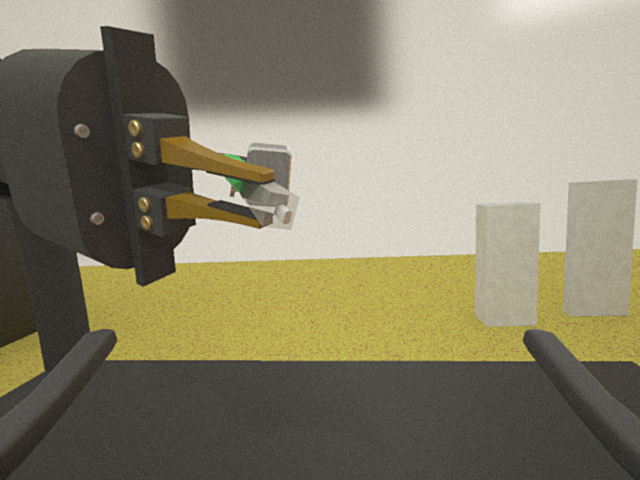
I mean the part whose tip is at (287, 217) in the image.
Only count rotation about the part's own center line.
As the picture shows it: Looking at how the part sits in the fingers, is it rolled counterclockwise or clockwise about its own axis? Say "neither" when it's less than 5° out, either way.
clockwise

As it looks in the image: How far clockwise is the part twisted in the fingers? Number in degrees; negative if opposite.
+13
